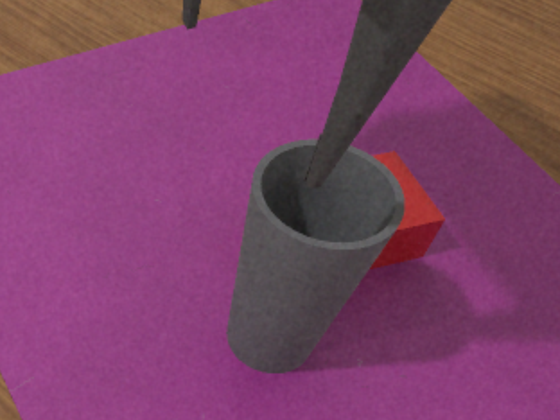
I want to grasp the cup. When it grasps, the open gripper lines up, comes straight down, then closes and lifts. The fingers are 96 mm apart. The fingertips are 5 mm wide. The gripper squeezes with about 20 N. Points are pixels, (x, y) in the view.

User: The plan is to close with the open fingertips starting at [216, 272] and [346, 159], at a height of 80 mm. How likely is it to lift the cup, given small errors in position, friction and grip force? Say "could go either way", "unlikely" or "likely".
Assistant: could go either way
